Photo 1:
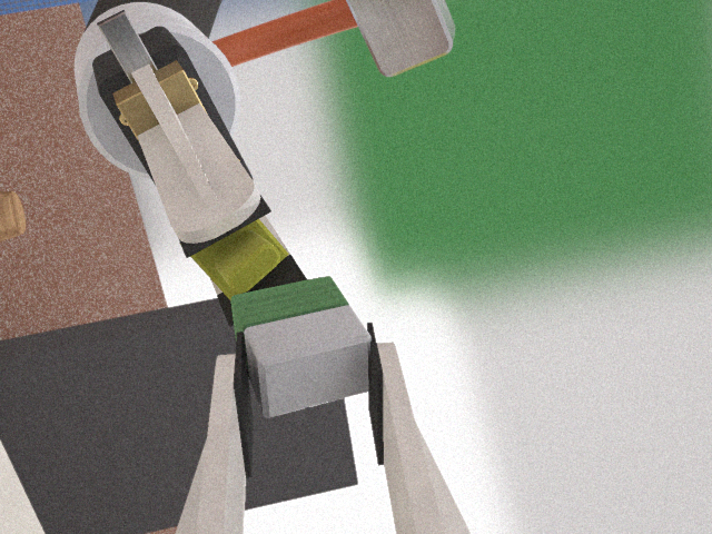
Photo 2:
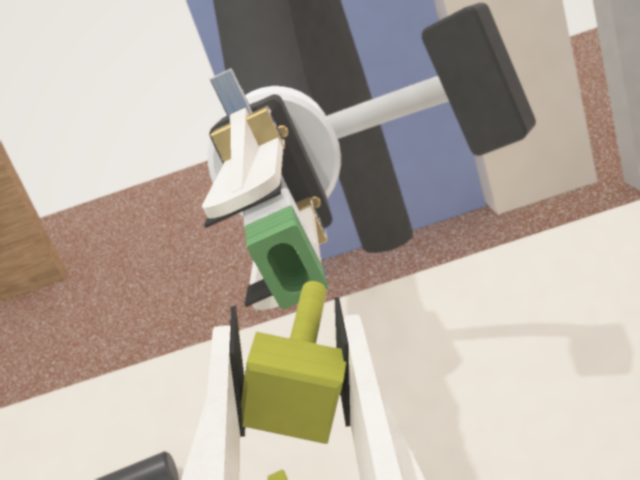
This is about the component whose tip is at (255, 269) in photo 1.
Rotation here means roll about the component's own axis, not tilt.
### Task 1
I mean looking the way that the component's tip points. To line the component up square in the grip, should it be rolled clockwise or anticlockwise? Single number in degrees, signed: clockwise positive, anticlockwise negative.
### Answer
-10.2

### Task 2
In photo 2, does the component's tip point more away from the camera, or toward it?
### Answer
Away

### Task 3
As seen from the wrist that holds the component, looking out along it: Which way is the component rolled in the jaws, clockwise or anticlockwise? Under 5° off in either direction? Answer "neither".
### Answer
Clockwise
